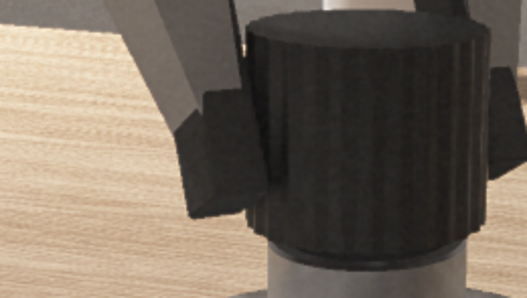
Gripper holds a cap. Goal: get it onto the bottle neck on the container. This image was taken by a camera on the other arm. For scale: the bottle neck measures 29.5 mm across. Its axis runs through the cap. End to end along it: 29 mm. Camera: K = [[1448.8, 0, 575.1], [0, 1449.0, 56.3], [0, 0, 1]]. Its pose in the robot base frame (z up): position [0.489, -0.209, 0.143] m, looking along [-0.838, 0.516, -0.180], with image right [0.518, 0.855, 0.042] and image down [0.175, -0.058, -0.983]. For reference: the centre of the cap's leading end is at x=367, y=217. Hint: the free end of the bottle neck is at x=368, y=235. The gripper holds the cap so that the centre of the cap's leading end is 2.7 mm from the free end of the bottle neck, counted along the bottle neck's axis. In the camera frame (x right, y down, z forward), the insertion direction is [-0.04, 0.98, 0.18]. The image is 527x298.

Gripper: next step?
It's lined up and straight, so push it straight on.

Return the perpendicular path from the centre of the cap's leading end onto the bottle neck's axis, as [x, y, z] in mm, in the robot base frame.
[0.5, 0.0, 0.0]

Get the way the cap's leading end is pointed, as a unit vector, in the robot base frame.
[0.00, 0.00, -1.00]
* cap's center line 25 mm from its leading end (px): x=369, y=52
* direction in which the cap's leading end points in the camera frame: [-0.04, 0.98, 0.18]
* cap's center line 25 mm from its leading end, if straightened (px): x=370, y=52
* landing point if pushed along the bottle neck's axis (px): x=367, y=234
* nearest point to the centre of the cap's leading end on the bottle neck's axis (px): x=368, y=218
